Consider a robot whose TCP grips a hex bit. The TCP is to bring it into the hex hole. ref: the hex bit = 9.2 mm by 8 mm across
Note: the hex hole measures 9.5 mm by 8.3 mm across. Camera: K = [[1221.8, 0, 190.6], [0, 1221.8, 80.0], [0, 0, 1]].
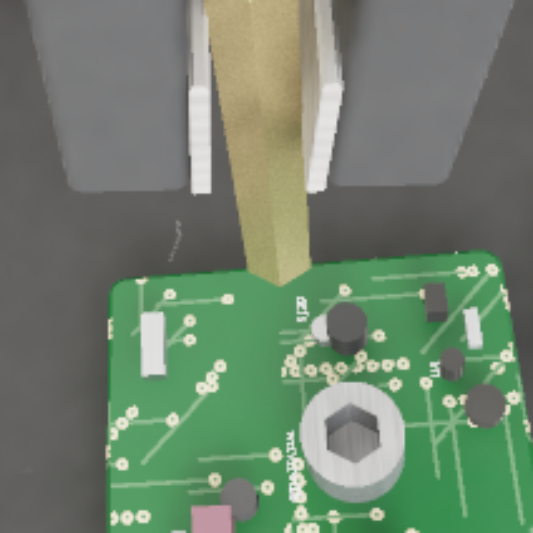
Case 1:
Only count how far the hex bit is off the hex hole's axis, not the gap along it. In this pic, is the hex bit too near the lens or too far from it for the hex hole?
Too far
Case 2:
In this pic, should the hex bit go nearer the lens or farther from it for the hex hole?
Nearer
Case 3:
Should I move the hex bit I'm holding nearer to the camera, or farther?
I should move it nearer.
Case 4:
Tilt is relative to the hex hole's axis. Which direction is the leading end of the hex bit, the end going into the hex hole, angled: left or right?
left
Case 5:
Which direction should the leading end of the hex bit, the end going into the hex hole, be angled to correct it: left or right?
right
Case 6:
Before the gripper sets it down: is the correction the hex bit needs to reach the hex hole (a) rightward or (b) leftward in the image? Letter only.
a
